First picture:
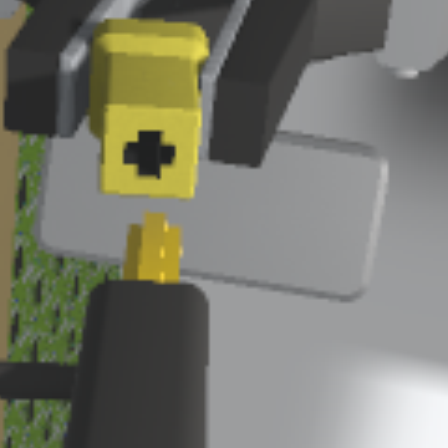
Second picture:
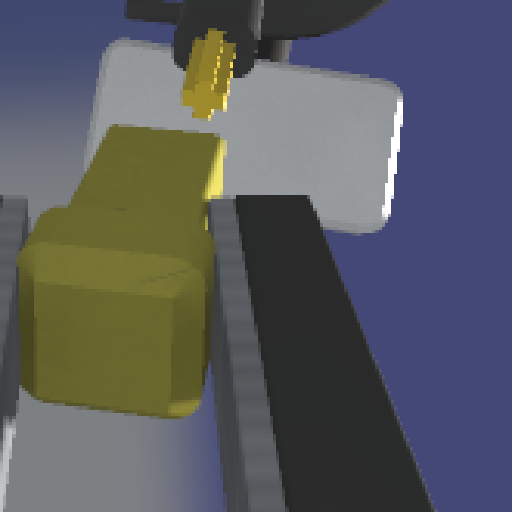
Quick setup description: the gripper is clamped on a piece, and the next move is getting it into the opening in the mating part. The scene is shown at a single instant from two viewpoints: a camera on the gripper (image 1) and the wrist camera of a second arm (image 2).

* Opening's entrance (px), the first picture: [149, 154]
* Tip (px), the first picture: [154, 234]
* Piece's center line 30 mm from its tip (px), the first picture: [138, 430]
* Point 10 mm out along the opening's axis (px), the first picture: [150, 197]
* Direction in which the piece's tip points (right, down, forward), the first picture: [0.01, -0.52, 0.86]
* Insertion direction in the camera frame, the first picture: [-0.04, -0.52, 0.85]
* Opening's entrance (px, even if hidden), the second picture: [165, 180]
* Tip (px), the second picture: [203, 99]
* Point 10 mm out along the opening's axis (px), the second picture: [183, 130]
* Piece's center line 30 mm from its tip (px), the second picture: [224, 2]
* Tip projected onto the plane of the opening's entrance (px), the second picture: [165, 207]
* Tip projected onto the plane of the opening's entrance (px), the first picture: [151, 131]
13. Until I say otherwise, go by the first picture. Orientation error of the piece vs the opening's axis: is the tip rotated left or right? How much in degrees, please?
Right, 3.0°
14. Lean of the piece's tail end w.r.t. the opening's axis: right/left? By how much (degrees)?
Left, 3.0°
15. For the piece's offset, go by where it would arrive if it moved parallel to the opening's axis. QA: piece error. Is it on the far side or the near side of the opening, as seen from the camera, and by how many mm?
Near side, 2.5 mm
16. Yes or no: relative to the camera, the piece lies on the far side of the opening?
No
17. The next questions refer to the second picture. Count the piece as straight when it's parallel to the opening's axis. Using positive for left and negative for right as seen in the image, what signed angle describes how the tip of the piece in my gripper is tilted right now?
-2.9°
